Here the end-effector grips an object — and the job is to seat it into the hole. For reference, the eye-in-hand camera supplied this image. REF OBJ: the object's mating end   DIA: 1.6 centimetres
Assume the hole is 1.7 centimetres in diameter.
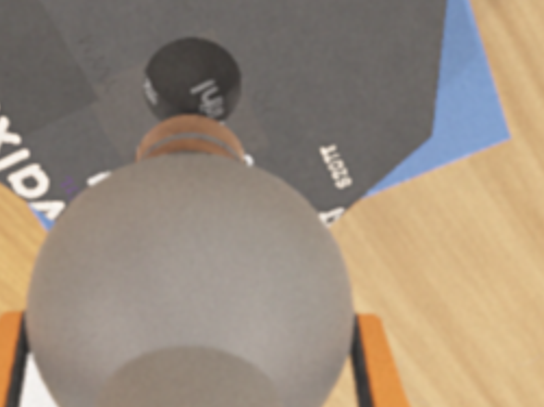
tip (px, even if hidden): [190, 163]
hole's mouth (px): [192, 86]
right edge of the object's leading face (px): [242, 163]
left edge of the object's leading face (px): [138, 163]
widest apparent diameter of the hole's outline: 100 px
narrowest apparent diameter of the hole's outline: 94 px
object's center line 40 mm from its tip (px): [189, 337]
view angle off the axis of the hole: 24°
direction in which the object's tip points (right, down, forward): [0.01, -0.61, 0.79]
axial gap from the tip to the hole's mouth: 27.1 mm
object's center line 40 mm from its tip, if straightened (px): [189, 338]
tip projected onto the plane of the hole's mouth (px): [190, 86]
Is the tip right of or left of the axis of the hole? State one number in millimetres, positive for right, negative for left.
-0.2
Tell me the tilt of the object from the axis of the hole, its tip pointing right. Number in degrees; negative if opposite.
0
